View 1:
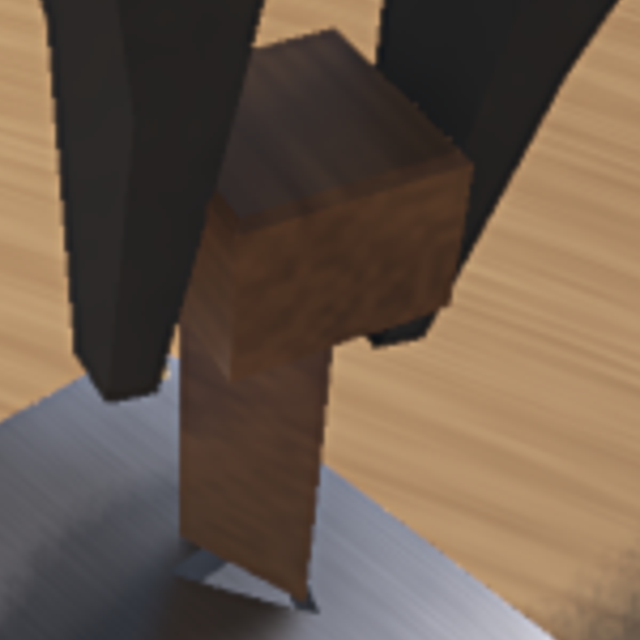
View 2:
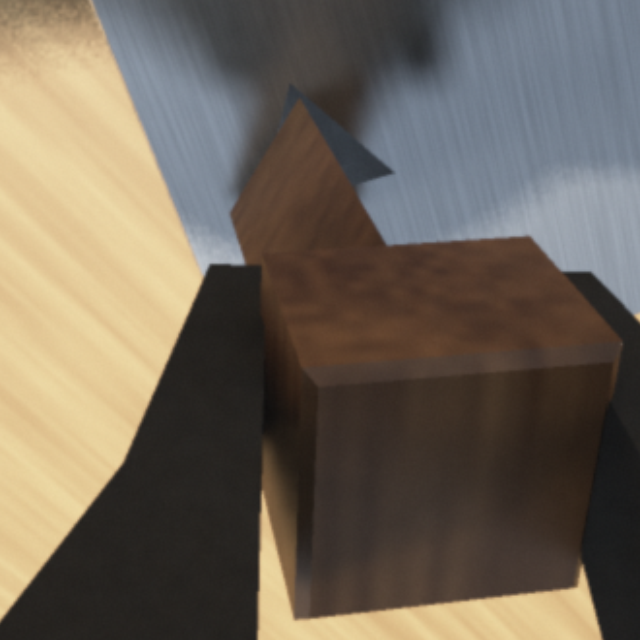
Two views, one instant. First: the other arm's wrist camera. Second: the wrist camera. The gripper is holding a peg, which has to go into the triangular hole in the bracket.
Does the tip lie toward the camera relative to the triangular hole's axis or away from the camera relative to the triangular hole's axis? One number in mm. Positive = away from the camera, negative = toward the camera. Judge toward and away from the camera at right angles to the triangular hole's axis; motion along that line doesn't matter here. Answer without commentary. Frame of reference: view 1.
2.6
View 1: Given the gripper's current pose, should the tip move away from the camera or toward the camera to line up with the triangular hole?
toward
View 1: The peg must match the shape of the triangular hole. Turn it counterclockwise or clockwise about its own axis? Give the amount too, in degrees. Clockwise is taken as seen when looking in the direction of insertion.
counterclockwise, 18°
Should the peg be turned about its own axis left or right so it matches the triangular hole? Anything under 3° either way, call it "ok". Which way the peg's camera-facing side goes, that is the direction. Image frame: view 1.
right
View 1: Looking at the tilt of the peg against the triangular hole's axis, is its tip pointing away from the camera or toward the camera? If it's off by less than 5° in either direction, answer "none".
away
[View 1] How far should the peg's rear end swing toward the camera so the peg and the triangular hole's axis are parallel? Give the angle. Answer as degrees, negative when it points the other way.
-6
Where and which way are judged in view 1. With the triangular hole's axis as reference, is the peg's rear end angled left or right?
left
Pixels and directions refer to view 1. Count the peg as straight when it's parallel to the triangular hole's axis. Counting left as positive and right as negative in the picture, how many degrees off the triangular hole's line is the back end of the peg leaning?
5°
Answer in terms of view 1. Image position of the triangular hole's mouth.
(253, 561)
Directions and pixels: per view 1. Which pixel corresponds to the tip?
(264, 540)
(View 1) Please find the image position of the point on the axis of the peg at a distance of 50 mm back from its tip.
(285, 212)
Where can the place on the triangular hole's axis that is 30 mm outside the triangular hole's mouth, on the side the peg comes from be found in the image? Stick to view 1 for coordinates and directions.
(292, 367)
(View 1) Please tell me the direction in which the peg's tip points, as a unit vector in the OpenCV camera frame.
[0.07, 0.59, 0.80]
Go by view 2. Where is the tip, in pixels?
(297, 173)
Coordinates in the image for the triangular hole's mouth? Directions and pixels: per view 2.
(314, 158)
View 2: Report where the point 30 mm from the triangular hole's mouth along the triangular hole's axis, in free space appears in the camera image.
(337, 280)
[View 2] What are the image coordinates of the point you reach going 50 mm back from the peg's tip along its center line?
(411, 405)
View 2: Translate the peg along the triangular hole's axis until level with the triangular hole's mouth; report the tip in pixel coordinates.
(296, 169)
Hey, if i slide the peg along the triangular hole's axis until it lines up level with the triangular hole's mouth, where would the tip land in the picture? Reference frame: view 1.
(263, 547)
